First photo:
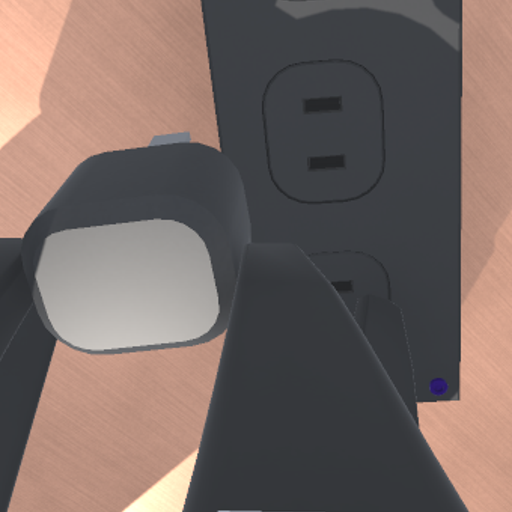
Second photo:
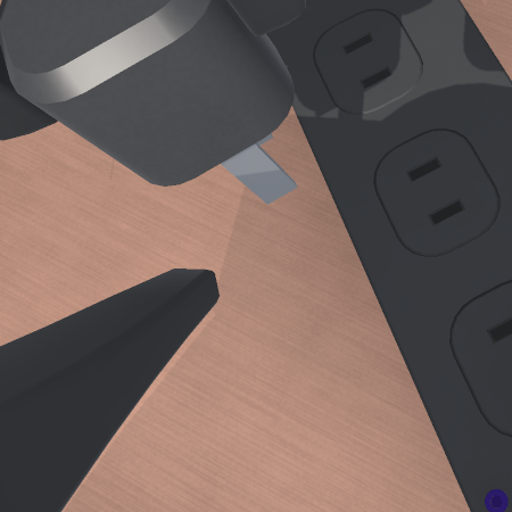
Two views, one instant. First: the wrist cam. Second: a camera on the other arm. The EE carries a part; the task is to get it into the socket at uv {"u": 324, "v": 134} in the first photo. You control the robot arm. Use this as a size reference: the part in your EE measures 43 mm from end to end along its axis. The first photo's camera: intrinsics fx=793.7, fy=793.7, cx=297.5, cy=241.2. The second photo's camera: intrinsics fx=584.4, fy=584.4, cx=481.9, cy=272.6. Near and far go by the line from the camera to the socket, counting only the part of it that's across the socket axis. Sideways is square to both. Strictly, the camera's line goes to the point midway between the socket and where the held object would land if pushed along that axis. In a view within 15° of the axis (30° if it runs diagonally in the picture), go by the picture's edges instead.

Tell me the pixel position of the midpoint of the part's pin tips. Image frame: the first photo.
x=180, y=170
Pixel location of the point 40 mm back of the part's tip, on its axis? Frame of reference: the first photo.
x=131, y=276
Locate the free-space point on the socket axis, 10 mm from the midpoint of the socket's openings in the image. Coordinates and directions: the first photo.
x=324, y=150
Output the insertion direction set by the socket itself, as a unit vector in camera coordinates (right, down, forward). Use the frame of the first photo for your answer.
[0.02, -0.43, 0.90]
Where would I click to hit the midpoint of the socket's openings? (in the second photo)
x=435, y=190
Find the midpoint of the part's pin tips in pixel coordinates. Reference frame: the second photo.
x=270, y=168
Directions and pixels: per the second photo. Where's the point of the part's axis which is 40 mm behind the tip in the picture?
x=107, y=9
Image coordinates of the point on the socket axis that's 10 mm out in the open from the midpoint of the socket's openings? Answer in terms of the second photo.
x=424, y=168
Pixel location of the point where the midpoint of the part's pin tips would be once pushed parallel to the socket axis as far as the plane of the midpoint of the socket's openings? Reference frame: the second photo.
x=328, y=227
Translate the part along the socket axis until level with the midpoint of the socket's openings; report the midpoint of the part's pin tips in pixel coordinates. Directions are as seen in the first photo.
x=200, y=124
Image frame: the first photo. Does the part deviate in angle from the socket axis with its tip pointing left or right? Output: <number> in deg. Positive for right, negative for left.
0.4
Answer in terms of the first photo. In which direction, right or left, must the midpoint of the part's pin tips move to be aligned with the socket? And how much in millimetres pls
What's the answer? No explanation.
right, 26 mm
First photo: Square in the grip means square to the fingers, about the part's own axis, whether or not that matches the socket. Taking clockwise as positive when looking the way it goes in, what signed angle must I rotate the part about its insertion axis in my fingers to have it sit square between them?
8.7°
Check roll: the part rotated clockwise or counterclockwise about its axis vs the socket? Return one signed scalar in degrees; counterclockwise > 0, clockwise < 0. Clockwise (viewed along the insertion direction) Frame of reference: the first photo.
3.2
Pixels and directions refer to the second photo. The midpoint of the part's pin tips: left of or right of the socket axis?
left
